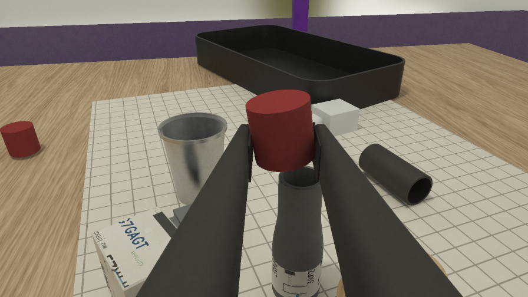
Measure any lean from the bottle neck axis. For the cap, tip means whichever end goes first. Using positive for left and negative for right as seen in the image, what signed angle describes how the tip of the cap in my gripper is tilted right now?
-8°

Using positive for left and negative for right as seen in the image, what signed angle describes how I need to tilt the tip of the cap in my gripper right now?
8°

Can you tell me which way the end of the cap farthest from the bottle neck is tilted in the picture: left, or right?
Left

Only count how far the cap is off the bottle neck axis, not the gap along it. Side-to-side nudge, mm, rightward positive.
5.8 mm

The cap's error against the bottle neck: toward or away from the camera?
Toward

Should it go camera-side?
No.
